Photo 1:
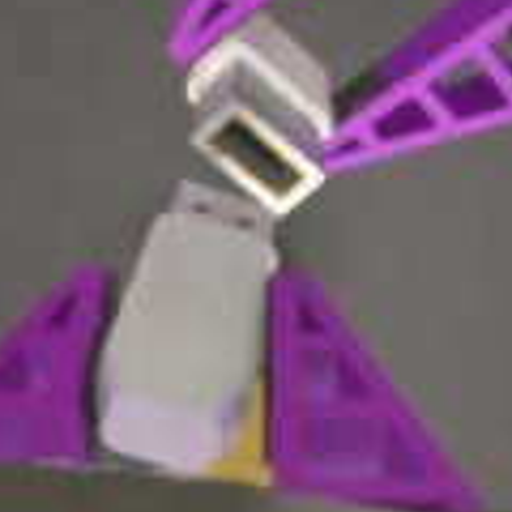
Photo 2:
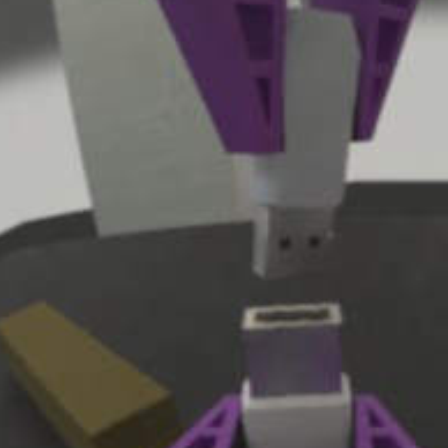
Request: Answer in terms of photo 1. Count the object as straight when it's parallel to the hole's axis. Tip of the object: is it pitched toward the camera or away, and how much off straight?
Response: Away, 3.6°

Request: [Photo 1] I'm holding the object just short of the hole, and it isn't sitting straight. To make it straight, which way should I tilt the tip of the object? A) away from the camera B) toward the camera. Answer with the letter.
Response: B

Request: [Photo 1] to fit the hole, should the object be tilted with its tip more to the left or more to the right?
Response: left

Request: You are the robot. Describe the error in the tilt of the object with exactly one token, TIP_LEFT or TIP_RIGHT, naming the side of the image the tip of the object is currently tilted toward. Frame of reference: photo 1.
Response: TIP_RIGHT

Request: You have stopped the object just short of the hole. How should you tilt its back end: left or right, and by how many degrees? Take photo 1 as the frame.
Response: Right, 5.0°

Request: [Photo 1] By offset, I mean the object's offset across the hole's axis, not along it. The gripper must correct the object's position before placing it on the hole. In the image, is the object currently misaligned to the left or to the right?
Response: To the left

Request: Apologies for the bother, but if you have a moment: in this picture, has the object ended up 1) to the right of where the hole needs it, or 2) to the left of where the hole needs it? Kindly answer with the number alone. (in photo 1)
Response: 2

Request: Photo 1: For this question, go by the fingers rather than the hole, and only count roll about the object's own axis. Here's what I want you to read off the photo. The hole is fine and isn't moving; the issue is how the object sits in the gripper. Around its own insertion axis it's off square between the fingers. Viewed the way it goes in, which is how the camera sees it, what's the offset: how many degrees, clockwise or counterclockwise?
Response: 16.9 degrees clockwise

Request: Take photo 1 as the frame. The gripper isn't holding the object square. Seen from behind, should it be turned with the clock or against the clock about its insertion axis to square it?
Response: It should be turned against the clock.

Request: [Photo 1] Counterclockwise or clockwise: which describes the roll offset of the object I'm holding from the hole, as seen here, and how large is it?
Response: Counterclockwise, 26.5°.

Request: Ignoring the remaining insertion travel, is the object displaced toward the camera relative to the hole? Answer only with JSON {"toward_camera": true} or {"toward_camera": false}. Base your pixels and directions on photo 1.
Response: {"toward_camera": false}

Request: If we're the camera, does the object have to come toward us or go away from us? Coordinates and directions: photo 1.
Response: toward us
